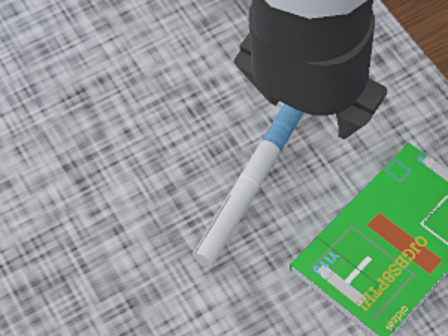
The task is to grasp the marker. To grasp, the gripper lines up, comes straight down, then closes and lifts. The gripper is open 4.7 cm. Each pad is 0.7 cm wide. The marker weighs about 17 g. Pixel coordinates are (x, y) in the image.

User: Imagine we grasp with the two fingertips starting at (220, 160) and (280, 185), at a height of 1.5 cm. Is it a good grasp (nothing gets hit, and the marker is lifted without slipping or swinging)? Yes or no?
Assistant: No
